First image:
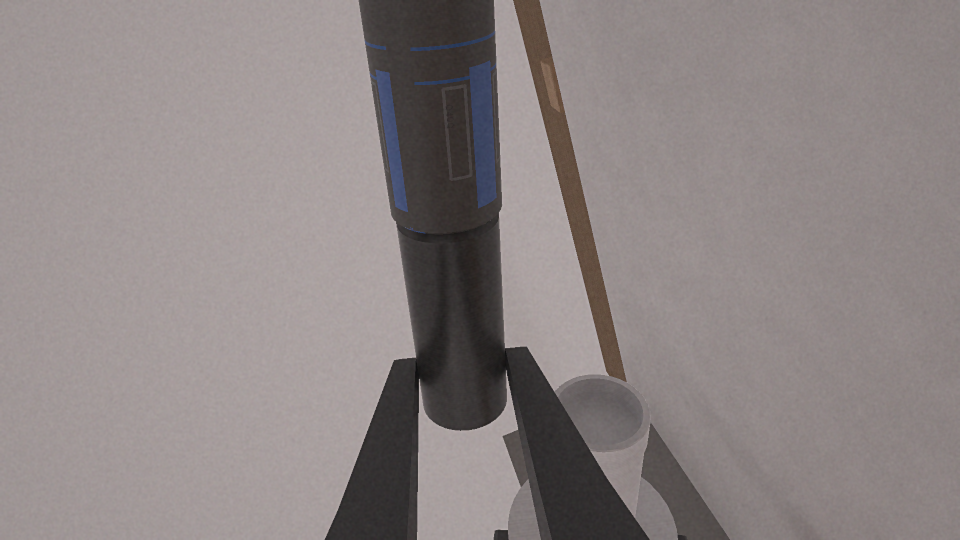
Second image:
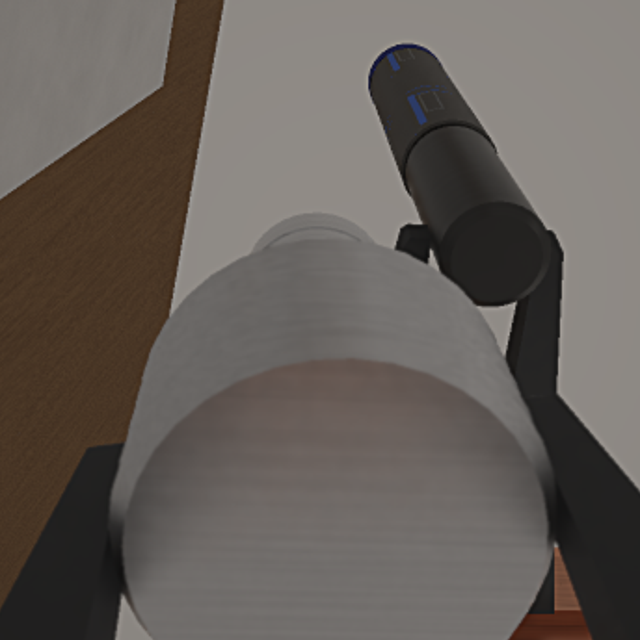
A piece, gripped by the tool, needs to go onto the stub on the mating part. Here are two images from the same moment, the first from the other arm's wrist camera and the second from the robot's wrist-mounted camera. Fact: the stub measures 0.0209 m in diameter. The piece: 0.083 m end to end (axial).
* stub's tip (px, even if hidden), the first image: (465, 404)
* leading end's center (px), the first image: (598, 409)
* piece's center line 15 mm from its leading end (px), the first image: (596, 448)
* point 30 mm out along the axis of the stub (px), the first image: (473, 482)
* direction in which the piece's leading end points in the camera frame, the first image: [-0.07, -0.81, -0.58]
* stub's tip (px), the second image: (497, 259)
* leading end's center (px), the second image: (315, 279)
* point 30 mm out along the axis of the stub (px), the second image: (534, 332)
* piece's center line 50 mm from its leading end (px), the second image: (326, 408)
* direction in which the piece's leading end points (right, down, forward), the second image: [-0.07, -0.35, 0.94]
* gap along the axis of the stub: 2 mm
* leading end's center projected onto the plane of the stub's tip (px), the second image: (314, 274)
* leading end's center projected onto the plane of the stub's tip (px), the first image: (599, 403)
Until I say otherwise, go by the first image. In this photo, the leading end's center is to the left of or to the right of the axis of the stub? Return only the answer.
right
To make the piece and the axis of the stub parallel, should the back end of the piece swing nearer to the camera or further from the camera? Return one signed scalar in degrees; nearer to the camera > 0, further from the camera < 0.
2.8
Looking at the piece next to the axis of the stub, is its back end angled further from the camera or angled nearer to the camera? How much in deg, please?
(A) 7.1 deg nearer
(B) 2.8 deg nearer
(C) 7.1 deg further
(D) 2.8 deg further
D
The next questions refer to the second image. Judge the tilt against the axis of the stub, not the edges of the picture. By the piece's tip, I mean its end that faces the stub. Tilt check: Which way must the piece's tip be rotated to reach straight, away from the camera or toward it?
The tip must be rotated 2.9° toward the camera.
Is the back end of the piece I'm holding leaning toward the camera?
Yes.
